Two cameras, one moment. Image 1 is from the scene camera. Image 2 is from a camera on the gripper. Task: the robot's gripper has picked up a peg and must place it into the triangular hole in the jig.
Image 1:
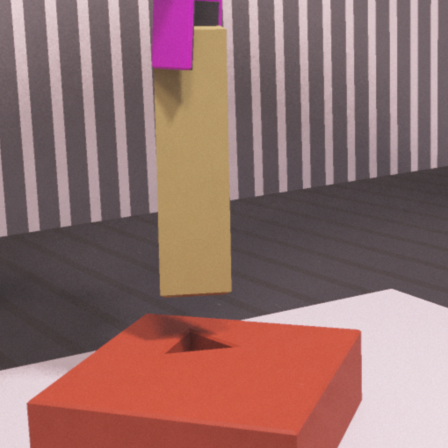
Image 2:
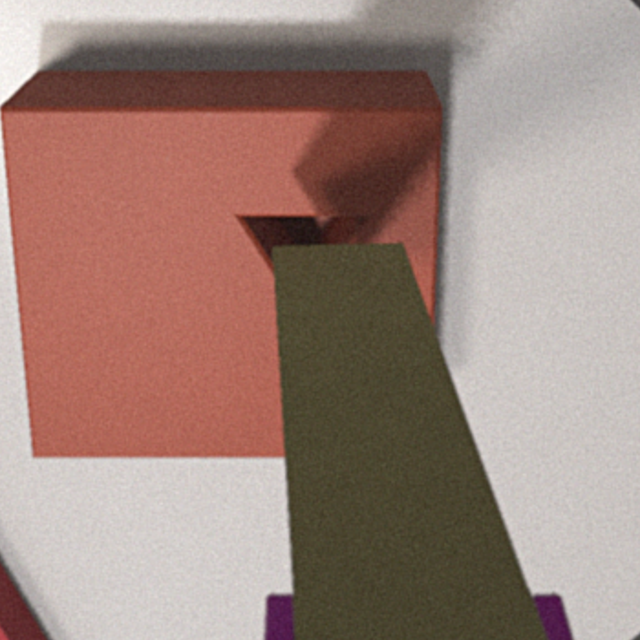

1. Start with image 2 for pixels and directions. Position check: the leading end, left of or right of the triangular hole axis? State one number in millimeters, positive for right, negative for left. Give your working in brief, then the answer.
Leading end at (337, 276), triangular hole at (303, 250)
Gap along the axis ≈ 17.9 mm
Pushed straight in, it lands at (334, 237)
Its miss has a component of 31.4 px right
Scale that way ≈ 4.29 px/mm
Offset = 31.4 / 4.29 = 7.3 mm
Answer: 7.3
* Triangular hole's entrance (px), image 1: (196, 342)
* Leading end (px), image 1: (192, 292)
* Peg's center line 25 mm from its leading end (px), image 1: (191, 229)
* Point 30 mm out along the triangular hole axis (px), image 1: (192, 267)
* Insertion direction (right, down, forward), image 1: [0.05, 0.98, 0.18]
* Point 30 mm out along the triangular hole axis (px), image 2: (302, 321)
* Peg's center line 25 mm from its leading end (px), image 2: (349, 342)
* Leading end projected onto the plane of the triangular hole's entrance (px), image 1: (194, 336)
